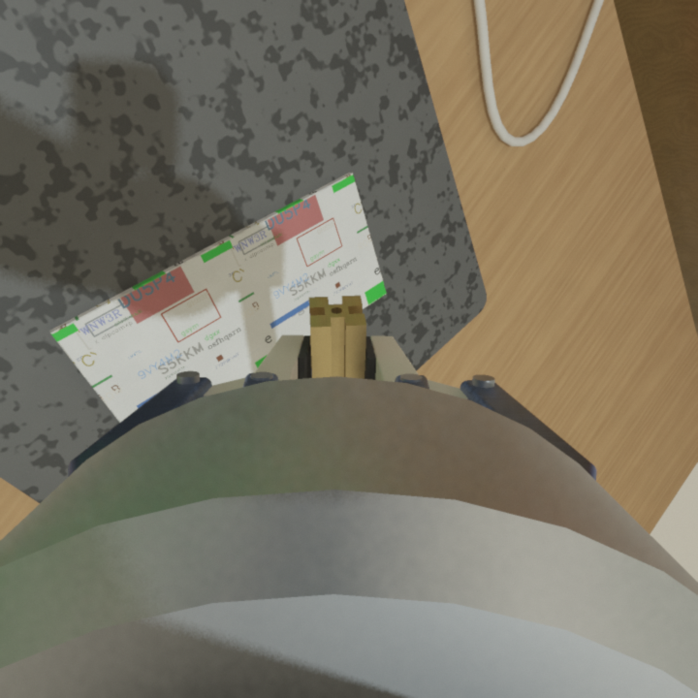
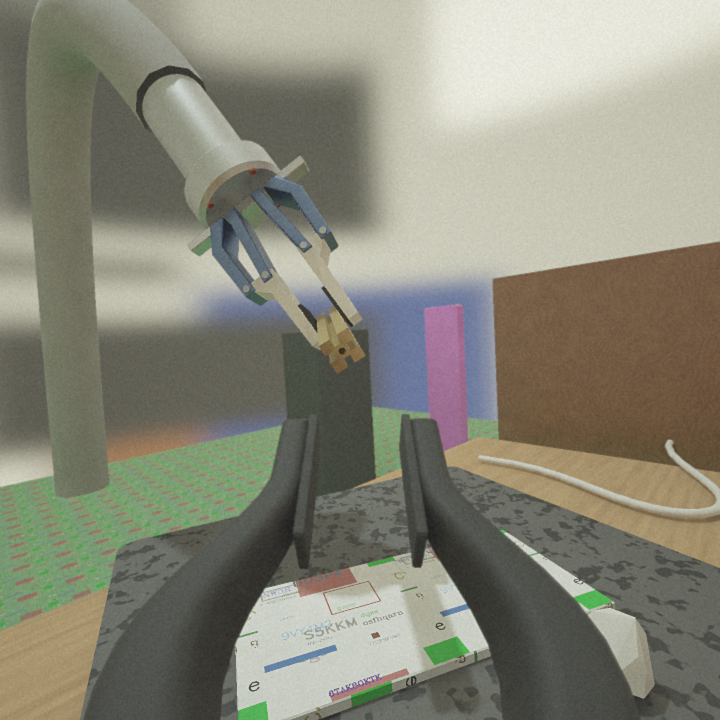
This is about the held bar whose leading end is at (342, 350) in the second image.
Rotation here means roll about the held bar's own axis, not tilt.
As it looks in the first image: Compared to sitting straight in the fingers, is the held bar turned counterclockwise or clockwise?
Counterclockwise

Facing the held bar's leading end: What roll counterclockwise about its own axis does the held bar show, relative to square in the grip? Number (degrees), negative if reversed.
-4

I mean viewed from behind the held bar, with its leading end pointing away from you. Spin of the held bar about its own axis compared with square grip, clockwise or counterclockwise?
Counterclockwise

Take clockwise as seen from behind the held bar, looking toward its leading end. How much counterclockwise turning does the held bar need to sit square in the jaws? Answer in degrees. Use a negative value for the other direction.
-4
